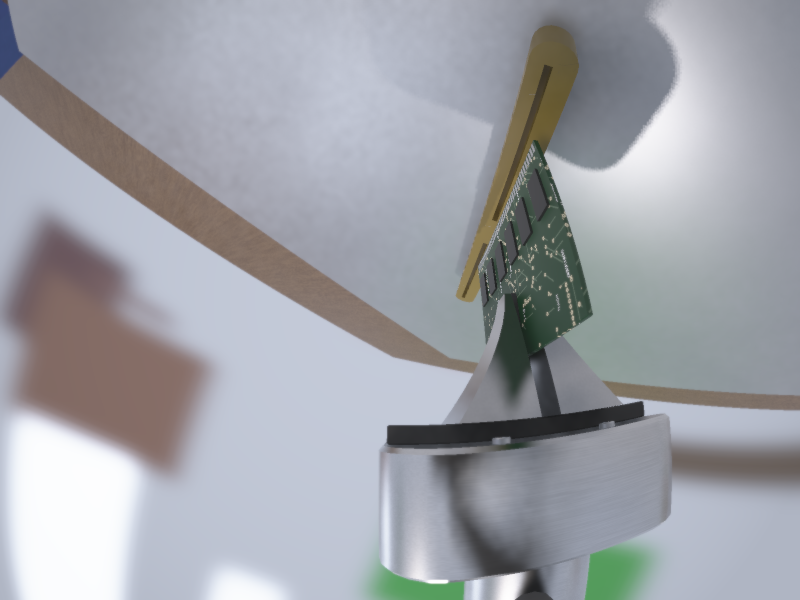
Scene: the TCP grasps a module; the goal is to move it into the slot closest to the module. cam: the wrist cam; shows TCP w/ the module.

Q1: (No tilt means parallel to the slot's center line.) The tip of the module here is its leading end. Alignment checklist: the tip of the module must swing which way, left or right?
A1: right
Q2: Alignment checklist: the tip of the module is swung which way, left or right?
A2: left
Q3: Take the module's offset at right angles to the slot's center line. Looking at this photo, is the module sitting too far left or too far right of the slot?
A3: It's sitting too far left.
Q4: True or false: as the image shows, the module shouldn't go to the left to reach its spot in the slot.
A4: True
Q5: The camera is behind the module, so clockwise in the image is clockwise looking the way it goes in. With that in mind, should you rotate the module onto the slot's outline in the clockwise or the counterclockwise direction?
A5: Rotate it in the counterclockwise direction.
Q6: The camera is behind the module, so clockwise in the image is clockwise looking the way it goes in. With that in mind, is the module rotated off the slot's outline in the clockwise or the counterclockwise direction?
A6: It's rotated off in the clockwise direction.
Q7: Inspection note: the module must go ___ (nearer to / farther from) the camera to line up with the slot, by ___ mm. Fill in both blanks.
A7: Nearer to, 22.2 mm
